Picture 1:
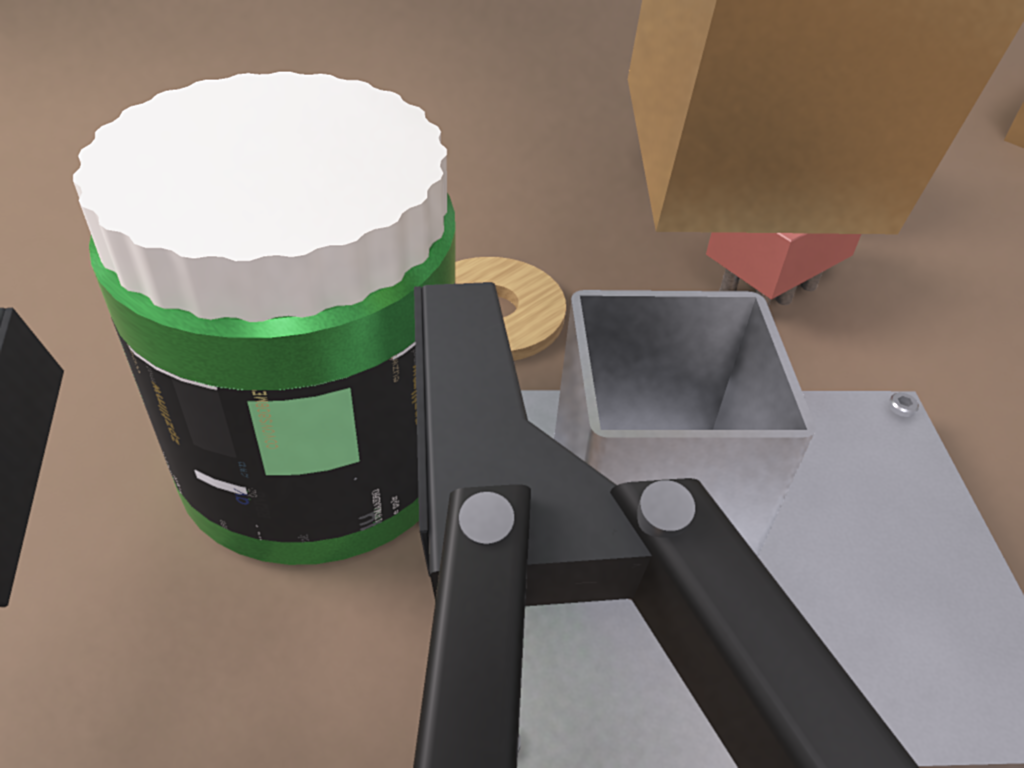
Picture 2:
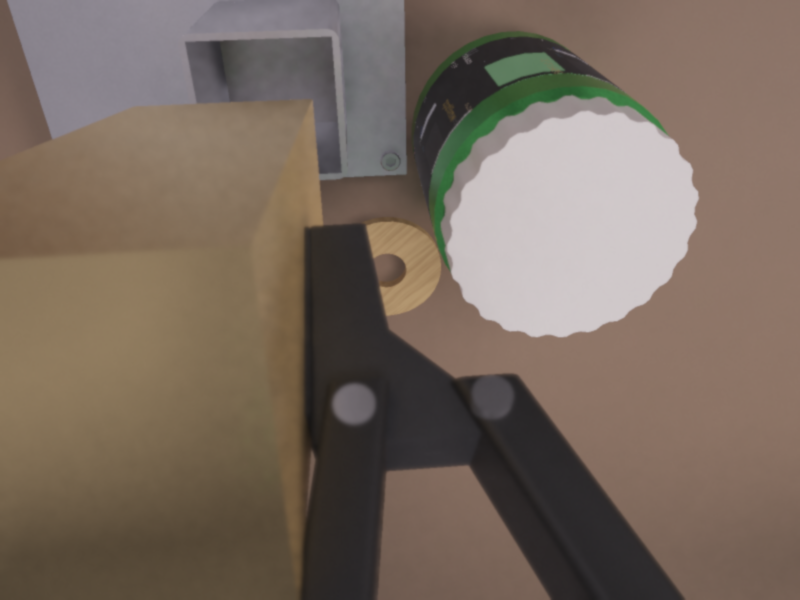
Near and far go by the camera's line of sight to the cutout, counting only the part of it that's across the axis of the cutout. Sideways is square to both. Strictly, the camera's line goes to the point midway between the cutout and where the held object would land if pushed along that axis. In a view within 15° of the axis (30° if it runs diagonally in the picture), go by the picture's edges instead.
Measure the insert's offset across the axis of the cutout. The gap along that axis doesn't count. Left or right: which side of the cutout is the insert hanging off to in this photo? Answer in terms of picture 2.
left
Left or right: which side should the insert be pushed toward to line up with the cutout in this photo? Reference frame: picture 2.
right
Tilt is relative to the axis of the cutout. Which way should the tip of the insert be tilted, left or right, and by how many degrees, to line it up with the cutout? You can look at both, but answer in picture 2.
Left, 4 degrees
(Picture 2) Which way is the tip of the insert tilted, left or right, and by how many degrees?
Right, 4 degrees
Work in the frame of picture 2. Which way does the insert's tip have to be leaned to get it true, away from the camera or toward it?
Toward
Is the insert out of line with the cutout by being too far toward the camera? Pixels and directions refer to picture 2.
No
